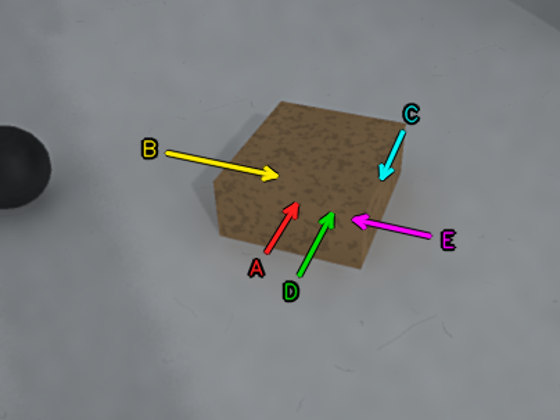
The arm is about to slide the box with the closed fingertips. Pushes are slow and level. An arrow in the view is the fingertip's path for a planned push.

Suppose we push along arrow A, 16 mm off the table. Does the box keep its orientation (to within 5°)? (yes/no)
yes
